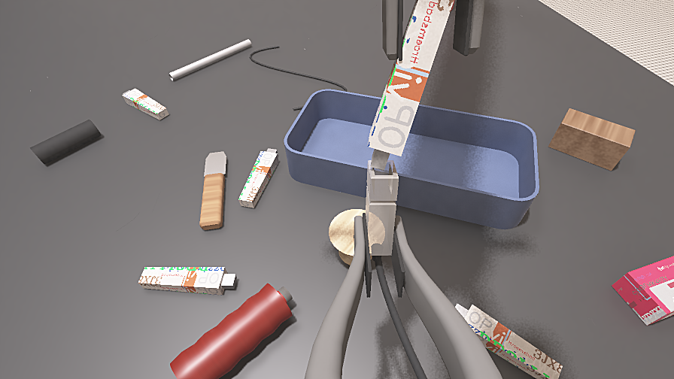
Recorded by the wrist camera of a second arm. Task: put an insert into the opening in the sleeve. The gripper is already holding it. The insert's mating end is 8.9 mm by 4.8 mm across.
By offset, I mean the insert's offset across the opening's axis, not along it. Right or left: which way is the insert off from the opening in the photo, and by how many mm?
Left, 2 mm
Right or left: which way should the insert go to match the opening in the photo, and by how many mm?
Right, 2 mm
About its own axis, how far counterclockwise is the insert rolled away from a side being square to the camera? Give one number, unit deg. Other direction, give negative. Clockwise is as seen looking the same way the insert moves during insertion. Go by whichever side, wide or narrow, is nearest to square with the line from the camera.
+5.2
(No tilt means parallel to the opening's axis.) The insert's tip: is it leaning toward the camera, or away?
toward
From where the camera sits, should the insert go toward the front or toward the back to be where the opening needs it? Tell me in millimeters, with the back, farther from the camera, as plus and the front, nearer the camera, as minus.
-1 mm
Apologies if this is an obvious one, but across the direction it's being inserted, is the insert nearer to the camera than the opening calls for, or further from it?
further
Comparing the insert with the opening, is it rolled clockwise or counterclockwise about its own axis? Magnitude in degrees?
8.1° clockwise
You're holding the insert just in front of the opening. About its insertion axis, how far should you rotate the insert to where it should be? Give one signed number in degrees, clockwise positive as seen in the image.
-8.1°
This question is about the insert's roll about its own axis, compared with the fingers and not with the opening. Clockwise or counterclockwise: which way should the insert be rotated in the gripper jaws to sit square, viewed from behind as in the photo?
Counterclockwise
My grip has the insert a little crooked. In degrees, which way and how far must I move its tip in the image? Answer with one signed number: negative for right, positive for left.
-14.3°
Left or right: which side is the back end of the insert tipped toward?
Right
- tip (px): [377, 163]
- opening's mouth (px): [382, 168]
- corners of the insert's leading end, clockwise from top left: [371, 157], [384, 160], [383, 170], [370, 166]
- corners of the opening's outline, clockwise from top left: [372, 161], [389, 161], [393, 175], [375, 175]
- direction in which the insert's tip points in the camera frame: [-0.25, 0.84, 0.47]
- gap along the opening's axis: 1 mm
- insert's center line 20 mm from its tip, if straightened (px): [380, 107]
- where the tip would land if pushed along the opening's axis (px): [377, 166]
